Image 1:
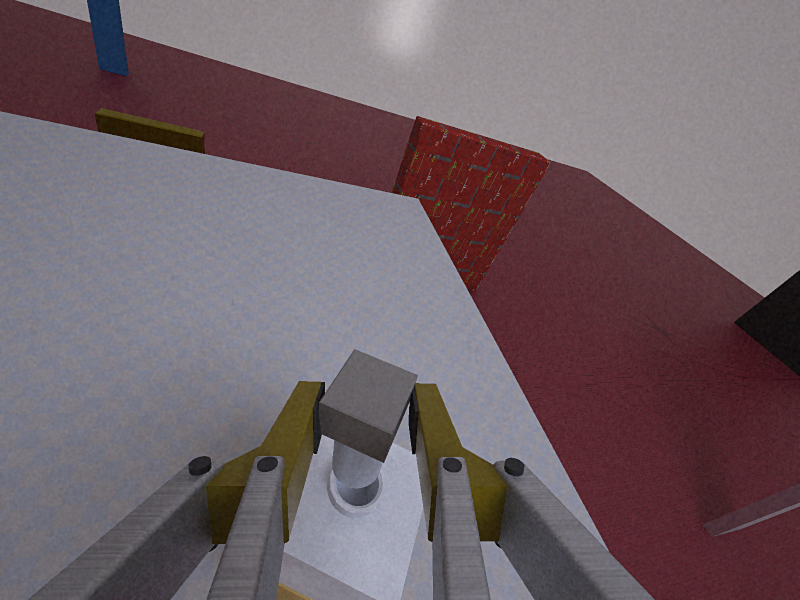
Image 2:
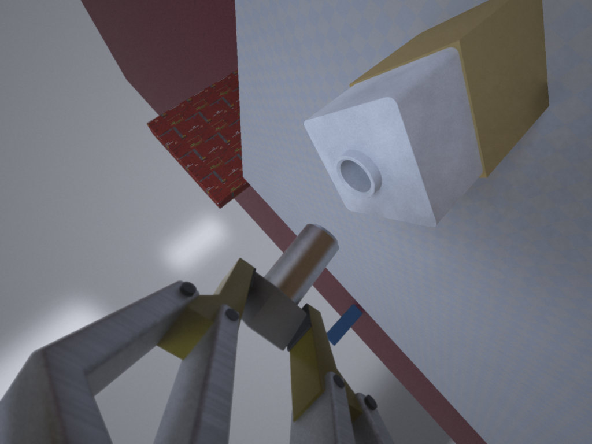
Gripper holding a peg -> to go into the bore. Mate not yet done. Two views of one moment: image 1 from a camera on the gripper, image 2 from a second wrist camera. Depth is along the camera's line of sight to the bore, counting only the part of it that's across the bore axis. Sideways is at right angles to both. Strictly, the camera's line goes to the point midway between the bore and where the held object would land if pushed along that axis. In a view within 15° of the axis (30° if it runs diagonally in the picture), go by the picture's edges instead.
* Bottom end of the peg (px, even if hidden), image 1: (356, 464)
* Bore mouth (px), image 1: (358, 481)
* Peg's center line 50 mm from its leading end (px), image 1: (369, 397)
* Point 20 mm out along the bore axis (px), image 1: (368, 464)
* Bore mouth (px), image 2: (353, 178)
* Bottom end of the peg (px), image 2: (324, 234)
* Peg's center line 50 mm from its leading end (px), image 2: (262, 314)
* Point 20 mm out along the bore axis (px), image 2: (330, 198)
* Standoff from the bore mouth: 41 mm
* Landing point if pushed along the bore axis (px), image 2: (374, 187)
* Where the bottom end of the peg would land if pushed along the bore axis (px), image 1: (337, 501)
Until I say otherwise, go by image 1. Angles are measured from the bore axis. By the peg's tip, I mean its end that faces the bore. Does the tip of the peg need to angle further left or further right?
Further left
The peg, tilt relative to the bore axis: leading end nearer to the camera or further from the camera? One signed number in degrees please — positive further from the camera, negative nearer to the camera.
+4
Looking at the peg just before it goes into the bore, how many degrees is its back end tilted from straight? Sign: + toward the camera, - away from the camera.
+4°
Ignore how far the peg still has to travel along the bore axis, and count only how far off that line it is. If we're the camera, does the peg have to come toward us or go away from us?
away from us
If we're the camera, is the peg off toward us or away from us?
toward us
